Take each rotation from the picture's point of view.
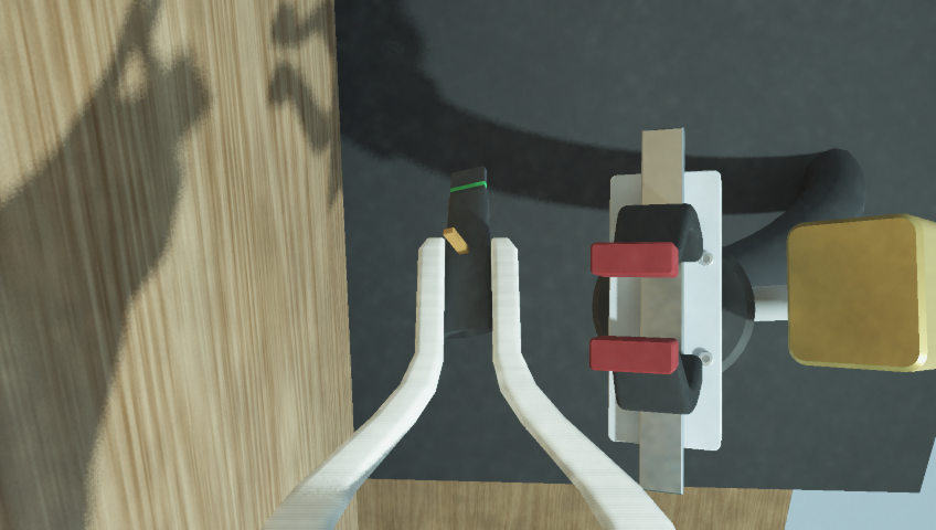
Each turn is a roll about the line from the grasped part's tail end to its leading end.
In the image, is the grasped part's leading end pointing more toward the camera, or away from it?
away
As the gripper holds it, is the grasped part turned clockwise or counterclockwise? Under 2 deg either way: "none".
counterclockwise
